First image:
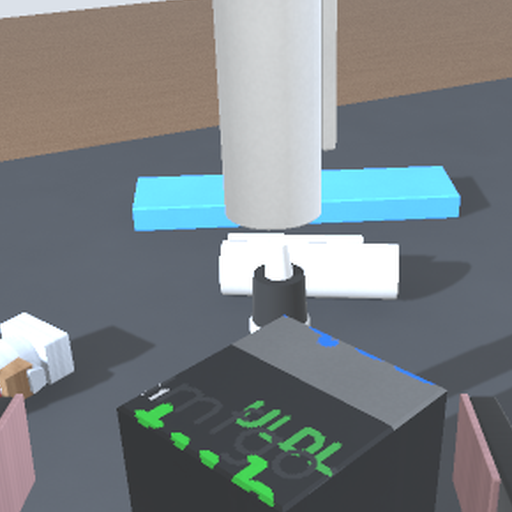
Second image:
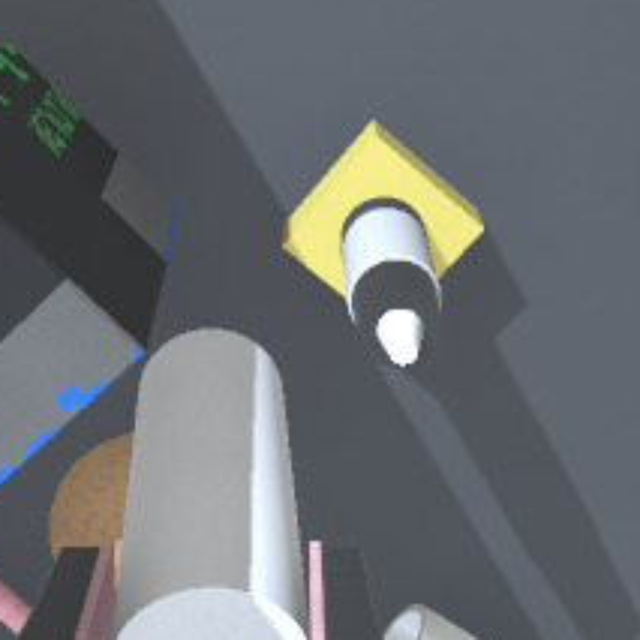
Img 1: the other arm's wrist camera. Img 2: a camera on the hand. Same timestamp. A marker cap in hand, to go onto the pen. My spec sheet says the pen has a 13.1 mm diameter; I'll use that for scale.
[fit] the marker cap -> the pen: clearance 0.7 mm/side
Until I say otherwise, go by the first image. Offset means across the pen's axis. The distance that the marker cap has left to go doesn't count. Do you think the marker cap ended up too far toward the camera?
Yes

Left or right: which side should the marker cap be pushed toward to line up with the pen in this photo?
right

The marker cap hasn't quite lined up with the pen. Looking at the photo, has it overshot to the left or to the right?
It has overshot to the left.

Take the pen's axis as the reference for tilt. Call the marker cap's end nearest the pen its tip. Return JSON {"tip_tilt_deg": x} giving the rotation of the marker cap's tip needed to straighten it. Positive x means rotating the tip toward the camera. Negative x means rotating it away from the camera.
{"tip_tilt_deg": -3}

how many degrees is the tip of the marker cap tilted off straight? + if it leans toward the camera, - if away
+3°
